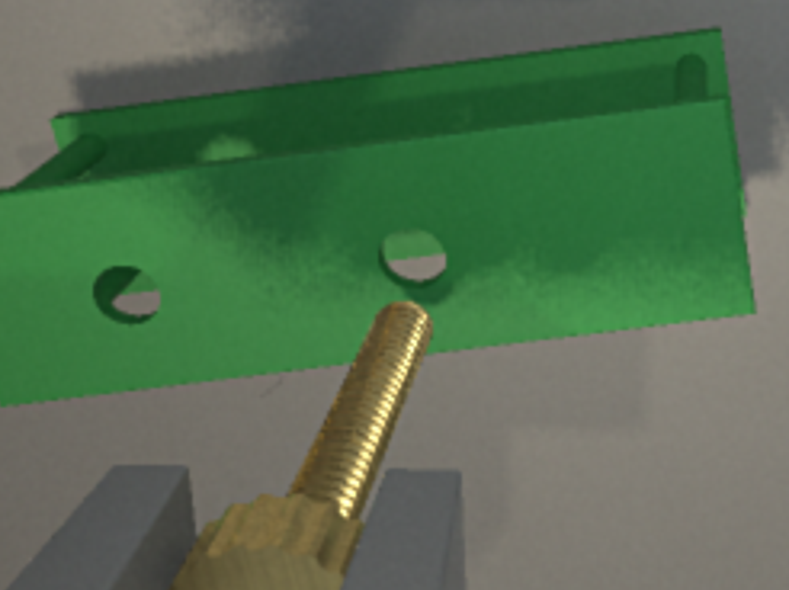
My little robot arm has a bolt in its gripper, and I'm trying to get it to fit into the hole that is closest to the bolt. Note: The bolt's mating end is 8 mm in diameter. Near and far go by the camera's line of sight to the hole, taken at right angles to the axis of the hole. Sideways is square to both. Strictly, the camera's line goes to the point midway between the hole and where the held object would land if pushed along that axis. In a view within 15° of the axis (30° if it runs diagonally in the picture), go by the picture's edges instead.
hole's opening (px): [412, 259]
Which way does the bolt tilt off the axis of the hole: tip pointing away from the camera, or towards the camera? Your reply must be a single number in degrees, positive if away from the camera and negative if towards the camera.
0
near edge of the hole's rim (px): [424, 231]
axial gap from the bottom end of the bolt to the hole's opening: 7.8 mm
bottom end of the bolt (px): [404, 325]
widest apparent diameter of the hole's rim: 68 px
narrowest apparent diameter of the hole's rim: 59 px
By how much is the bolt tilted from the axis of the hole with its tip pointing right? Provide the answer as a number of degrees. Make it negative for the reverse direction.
0
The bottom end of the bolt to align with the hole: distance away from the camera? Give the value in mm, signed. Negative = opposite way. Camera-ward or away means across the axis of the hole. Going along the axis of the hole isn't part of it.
-4.4
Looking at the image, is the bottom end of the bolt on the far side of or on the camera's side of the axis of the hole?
far side
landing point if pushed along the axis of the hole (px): [419, 292]
